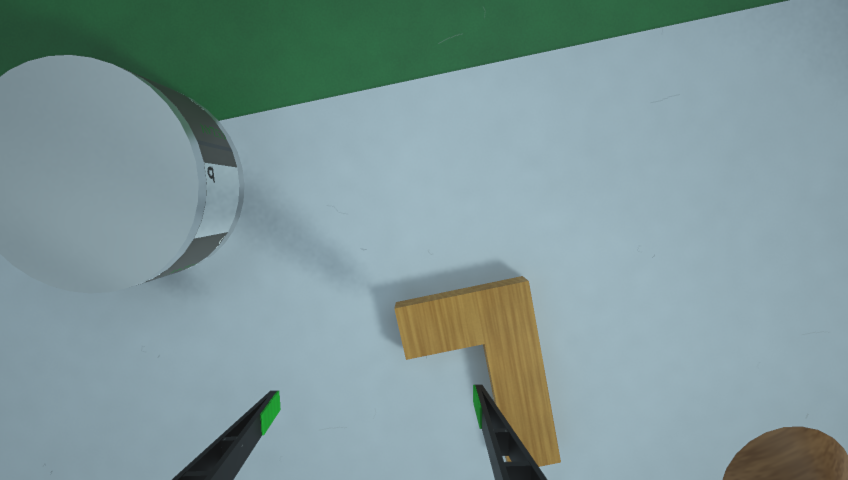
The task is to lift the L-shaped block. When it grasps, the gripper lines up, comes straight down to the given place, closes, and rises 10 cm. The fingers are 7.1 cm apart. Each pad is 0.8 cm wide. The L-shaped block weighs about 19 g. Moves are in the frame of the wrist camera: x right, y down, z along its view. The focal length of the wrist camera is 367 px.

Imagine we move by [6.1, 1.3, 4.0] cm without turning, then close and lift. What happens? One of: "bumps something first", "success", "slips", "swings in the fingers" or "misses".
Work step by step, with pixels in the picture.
Open fingertips: [440, 390] and [589, 386]
Their height above the table: 0.6 cm
Way in: clear.
The fingers overlap it by 0.4 cm from their tips.
Width at the pads: 2.5 cm
Once gripped, the pads press on it about 10° from head-on.
Weight: about 19 g
Center of mass: [494, 359], 1.9 cm horizontally from the middle of where it's gripped
The pads can hold that.
Answer: success
